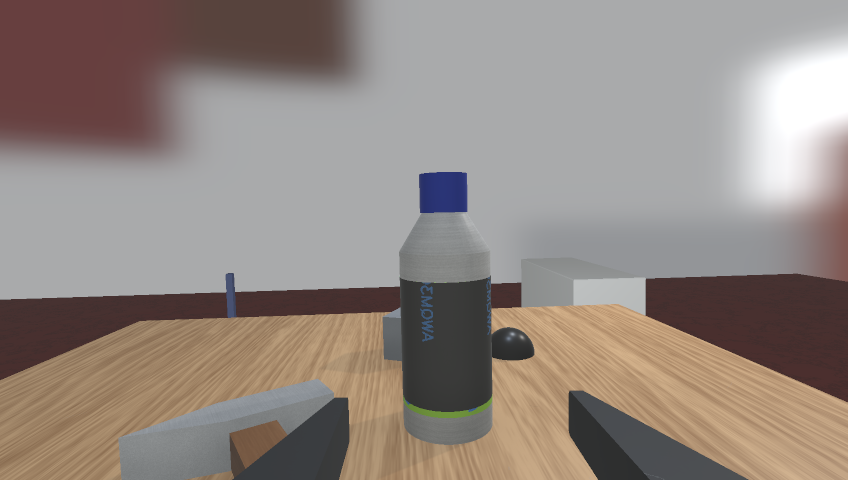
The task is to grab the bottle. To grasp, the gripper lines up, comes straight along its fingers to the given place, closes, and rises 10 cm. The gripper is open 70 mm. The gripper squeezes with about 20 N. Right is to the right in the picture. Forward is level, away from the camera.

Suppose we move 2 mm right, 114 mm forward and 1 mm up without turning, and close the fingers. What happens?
It's held firmly, and lifts cleanly.
